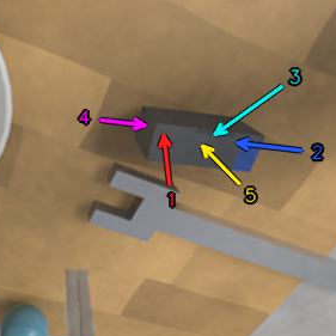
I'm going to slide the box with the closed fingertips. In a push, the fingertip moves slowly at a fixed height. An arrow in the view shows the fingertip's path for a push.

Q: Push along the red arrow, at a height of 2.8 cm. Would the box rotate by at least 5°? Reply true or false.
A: true
